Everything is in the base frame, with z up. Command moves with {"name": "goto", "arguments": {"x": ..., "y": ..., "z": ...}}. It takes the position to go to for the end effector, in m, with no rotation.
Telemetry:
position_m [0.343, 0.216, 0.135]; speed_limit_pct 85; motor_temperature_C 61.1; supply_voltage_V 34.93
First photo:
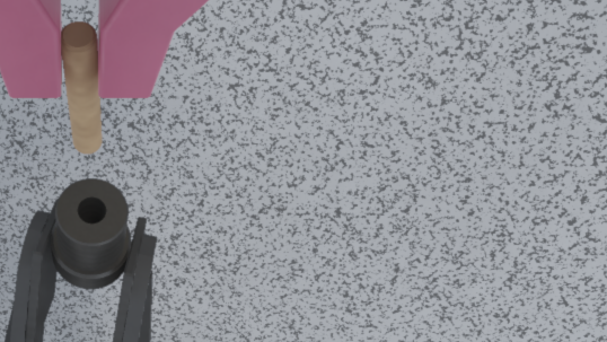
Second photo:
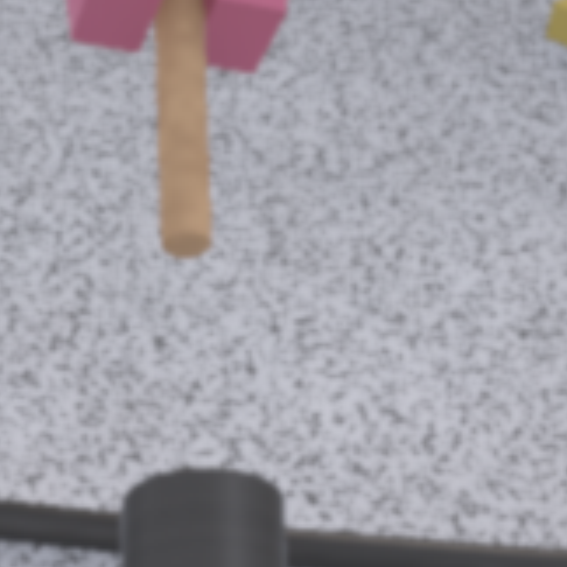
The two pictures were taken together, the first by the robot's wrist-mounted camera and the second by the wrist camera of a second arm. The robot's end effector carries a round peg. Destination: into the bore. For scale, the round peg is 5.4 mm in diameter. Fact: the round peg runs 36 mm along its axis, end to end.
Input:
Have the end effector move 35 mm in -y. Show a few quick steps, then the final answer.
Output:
Now at [0.343, 0.216, 0.135]
Move by [0.000, -0.035, 0.000]
x: 0.343 + 0.000 = 0.343
y: 0.216 - 0.035 = 0.181
z: 0.135 + 0.000 = 0.135
So: {"name": "goto", "arguments": {"x": 0.343, "y": 0.181, "z": 0.135}}
